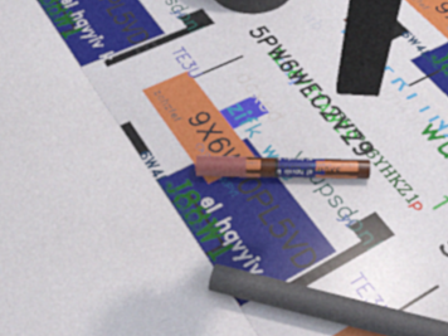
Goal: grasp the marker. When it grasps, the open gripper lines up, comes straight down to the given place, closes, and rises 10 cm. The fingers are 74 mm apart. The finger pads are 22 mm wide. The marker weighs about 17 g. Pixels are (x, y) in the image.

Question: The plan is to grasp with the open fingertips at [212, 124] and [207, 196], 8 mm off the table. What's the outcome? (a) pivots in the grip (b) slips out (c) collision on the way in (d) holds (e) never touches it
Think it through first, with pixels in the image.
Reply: Way in: clear.
The fingers overlap it by 8 mm from their tips.
Width at the pads: 16 mm
Once gripped, the pads press on it about 5° from head-on.
Weight: about 17 g
Center of mass: [282, 167], 61 mm horizontally from the middle of where it's gripped
The pads can hold that.
Answer: d
